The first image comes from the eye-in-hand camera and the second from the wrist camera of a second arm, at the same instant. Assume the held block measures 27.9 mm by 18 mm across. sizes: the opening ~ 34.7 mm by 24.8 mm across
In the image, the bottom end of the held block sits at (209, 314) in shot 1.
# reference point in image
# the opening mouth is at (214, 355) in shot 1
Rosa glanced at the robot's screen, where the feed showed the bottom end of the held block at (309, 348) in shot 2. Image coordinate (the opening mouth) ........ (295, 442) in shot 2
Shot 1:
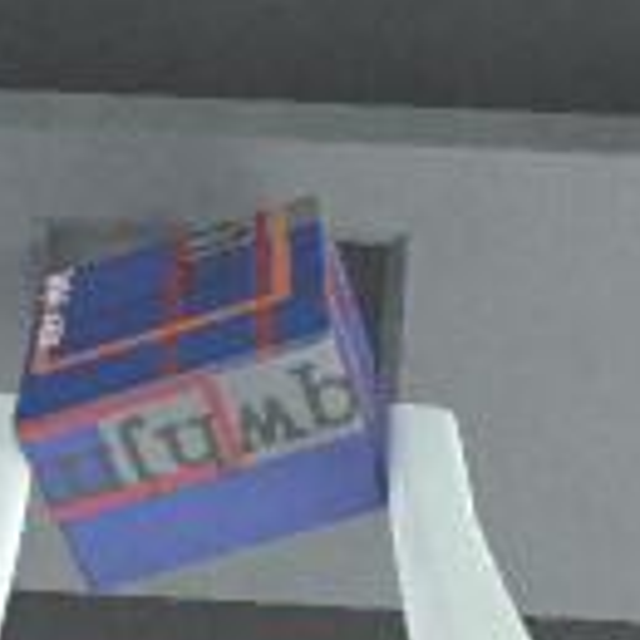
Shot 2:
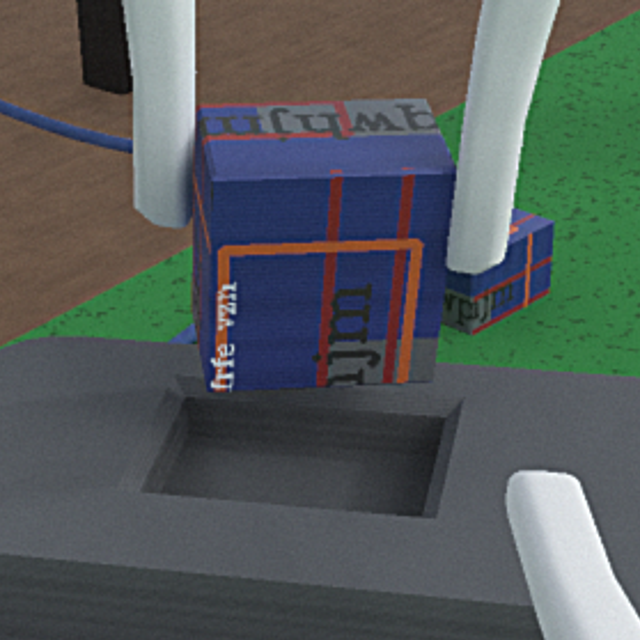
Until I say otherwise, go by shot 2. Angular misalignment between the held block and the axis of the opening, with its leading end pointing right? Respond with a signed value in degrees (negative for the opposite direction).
-4

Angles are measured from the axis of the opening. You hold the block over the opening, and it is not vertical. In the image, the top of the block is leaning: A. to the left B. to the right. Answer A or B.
B

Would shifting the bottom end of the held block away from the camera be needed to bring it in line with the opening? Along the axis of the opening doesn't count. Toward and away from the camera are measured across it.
no

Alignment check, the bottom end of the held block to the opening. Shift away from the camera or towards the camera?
towards

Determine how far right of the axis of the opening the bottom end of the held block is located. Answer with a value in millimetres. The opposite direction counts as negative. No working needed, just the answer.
2

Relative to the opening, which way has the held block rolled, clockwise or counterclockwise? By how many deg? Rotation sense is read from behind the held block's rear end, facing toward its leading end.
20° counterclockwise

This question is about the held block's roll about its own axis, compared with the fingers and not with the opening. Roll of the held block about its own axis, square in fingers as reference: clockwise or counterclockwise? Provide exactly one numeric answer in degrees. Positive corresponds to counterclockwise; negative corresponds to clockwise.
21

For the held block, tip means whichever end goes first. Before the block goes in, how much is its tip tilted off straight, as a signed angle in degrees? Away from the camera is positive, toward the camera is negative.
+6°

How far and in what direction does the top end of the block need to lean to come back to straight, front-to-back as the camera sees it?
6° away from the camera

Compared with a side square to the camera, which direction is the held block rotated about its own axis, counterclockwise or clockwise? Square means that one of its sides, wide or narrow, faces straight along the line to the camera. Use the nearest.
counterclockwise

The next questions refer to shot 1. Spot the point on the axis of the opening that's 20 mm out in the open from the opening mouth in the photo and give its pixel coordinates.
(194, 438)

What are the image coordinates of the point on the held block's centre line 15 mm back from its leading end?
(207, 388)

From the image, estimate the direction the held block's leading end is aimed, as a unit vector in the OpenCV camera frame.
[-0.03, -0.53, 0.85]

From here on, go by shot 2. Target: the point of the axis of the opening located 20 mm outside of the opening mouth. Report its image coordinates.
(293, 296)

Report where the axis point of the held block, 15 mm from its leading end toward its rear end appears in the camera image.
(316, 244)

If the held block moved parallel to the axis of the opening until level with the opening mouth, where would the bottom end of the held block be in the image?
(310, 409)

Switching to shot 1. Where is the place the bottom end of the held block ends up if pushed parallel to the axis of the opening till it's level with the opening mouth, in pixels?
(218, 282)

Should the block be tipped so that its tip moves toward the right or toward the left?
Its tip should move toward the right.

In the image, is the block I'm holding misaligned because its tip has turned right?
No

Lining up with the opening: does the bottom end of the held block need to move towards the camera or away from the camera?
away

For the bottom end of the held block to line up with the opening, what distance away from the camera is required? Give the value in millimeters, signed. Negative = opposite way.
8
